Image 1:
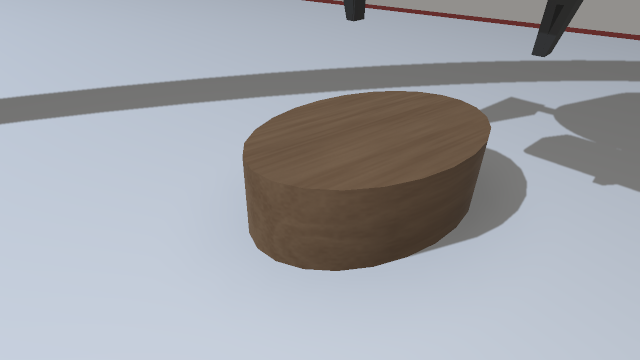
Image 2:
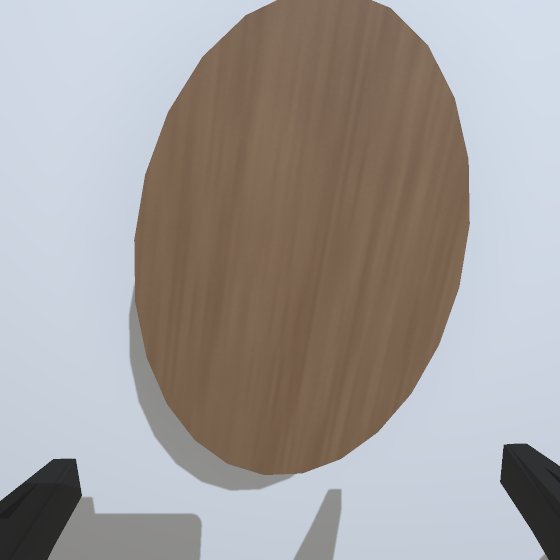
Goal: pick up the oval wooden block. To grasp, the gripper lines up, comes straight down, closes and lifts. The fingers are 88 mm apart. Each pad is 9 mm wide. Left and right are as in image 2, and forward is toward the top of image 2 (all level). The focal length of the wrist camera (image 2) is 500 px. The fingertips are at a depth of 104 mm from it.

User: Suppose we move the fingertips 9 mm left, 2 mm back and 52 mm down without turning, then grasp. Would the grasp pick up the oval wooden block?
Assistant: No

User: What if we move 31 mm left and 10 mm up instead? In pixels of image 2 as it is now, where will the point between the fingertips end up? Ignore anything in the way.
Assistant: (126, 502)
